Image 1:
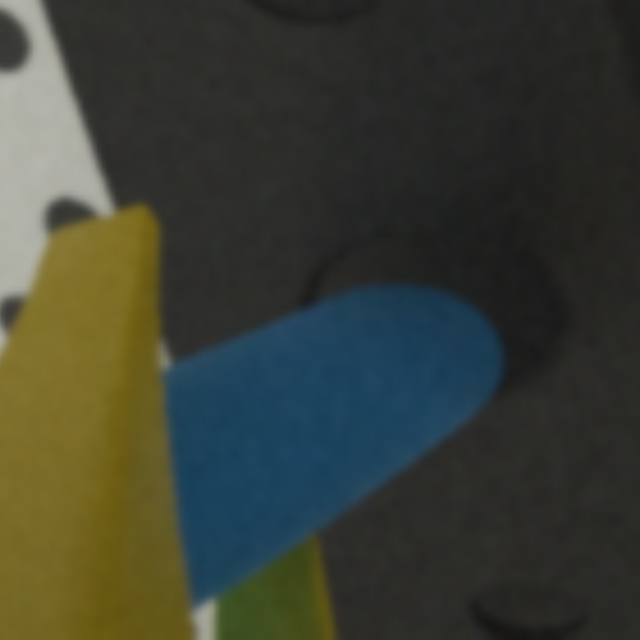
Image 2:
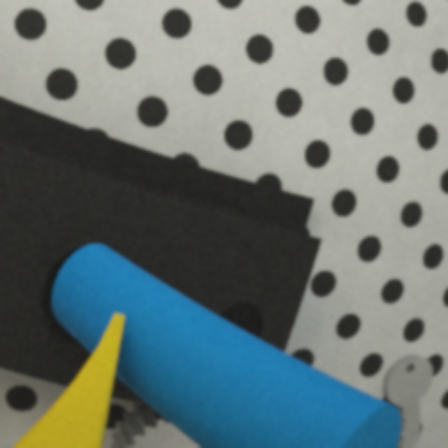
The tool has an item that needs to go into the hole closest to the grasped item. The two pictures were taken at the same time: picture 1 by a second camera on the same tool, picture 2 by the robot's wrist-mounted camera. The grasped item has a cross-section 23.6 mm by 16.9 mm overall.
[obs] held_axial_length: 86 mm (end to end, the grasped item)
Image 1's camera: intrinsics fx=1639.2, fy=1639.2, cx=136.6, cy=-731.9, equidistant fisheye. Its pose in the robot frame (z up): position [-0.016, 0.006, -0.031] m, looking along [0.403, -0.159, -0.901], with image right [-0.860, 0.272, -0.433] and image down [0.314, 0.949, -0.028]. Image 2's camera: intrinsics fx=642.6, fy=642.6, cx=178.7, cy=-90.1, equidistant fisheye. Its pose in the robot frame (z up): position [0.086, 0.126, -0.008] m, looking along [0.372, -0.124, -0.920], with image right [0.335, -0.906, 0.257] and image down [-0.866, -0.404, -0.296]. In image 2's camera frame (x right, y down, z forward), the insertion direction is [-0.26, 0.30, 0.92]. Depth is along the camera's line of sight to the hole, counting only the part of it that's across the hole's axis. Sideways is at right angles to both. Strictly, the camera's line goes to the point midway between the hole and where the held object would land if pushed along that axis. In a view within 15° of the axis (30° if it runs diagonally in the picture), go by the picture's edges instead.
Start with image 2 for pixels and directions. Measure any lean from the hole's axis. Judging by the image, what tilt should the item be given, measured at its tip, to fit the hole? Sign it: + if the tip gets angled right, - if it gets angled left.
15°
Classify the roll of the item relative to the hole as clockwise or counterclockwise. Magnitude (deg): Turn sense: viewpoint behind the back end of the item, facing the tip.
0°
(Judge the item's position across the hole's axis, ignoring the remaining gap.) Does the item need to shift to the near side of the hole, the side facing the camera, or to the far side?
far
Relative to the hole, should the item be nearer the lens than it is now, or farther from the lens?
Farther
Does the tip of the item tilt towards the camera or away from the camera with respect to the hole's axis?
Towards
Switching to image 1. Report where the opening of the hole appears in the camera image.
(433, 321)
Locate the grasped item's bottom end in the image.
(387, 364)
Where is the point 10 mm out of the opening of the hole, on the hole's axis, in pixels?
(402, 374)
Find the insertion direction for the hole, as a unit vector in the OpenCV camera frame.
[0.43, 0.03, 0.90]
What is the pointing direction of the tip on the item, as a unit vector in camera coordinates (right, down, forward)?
[0.49, 0.37, 0.79]
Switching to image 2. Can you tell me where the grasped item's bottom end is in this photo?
(85, 286)
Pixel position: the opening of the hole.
(86, 297)
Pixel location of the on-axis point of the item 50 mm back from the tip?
(210, 380)
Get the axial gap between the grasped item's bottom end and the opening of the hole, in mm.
5 mm
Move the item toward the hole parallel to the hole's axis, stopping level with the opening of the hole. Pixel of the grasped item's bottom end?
(83, 281)
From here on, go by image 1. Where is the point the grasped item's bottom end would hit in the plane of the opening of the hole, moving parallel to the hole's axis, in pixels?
(401, 339)
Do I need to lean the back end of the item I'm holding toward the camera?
No.
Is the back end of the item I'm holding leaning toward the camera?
Yes.
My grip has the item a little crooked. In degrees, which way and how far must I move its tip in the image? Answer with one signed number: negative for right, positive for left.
12°
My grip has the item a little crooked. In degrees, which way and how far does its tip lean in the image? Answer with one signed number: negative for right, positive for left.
-12°
